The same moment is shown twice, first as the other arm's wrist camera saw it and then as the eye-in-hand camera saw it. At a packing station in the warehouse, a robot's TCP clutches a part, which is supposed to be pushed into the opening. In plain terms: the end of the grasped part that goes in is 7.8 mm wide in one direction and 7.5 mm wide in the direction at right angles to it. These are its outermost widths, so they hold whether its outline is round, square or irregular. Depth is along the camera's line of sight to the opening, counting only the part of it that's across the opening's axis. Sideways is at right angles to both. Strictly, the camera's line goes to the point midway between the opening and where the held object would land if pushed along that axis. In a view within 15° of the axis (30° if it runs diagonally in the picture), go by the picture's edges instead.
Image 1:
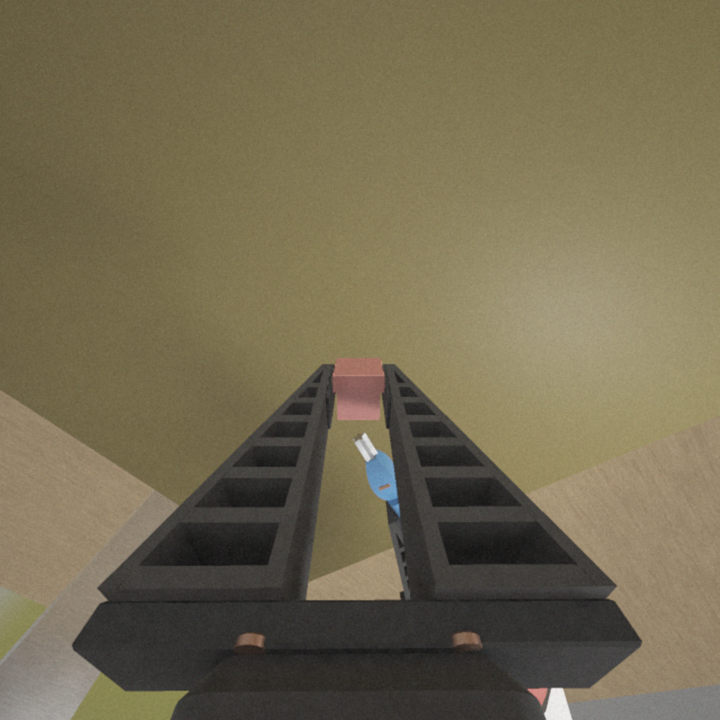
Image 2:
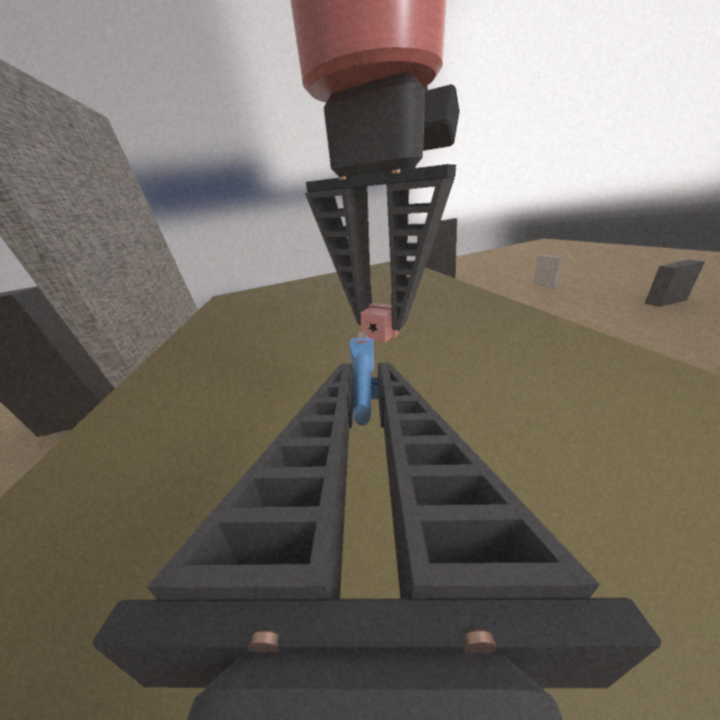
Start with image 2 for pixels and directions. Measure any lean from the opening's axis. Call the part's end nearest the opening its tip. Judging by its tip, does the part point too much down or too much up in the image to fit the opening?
up

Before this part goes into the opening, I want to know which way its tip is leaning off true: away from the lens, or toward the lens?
Away from the lens

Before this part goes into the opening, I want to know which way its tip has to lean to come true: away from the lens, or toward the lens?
Toward the lens
